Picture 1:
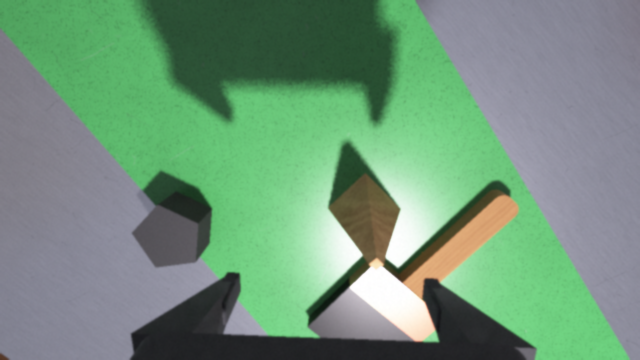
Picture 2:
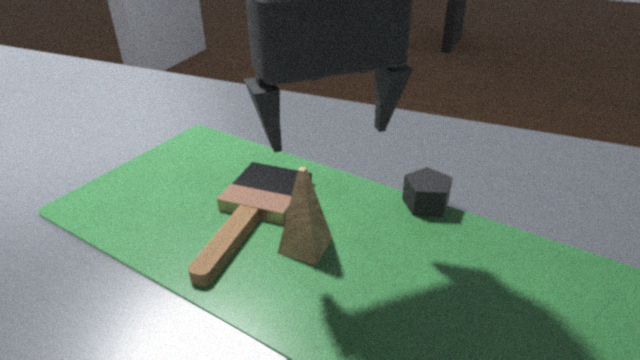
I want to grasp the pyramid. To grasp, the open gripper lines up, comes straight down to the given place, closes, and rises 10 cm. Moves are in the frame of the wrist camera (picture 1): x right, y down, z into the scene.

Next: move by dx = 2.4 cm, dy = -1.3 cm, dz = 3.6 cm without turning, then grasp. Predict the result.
It slips out as the fingers close.

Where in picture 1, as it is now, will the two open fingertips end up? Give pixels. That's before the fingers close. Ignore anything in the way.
(302, 236) and (450, 240)

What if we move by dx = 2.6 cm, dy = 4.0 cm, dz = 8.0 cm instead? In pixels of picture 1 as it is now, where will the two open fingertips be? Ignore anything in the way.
(309, 309) and (429, 313)

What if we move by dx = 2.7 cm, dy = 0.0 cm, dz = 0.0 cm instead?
(305, 282) and (487, 287)

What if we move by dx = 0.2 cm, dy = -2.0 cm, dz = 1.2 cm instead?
(250, 231) and (418, 235)

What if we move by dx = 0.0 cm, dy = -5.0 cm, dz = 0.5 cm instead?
(243, 163) and (419, 166)

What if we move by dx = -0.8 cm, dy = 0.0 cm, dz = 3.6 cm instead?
(240, 262) and (387, 266)

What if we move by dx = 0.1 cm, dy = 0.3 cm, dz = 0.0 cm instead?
(243, 288) and (424, 294)

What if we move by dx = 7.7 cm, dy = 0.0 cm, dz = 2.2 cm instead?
(409, 269) and (571, 274)

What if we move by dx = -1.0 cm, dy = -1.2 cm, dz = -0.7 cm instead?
(213, 258) and (403, 263)
